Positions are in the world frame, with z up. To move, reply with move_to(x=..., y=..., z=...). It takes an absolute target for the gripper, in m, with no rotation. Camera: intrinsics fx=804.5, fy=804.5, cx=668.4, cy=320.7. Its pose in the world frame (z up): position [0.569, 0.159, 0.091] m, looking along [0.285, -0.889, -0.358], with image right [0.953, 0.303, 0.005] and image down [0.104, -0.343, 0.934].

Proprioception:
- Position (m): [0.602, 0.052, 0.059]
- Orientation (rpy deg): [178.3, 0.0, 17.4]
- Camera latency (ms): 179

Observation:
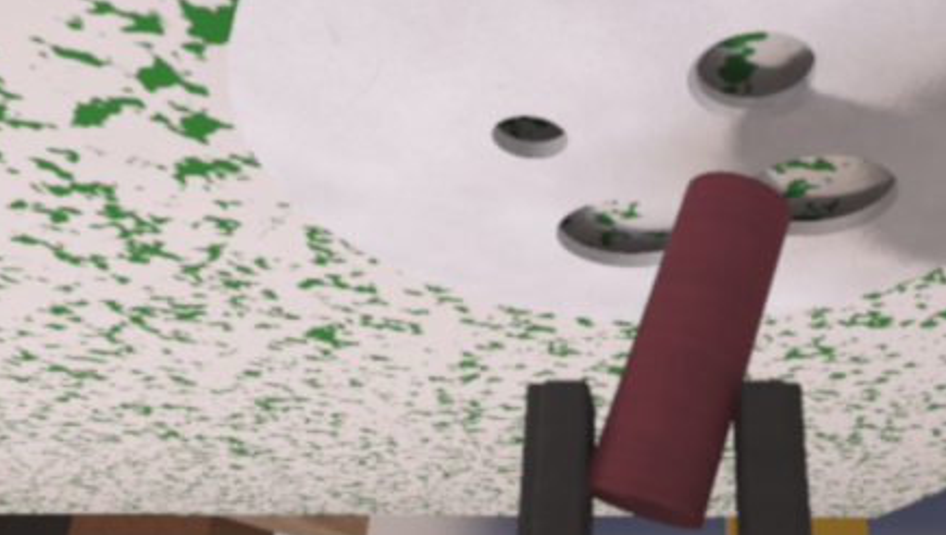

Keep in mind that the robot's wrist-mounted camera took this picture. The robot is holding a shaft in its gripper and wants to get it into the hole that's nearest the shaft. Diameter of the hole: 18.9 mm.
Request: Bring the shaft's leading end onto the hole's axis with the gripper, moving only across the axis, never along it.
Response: move_to(x=0.602, y=0.061, z=0.059)
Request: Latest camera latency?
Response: 179 ms
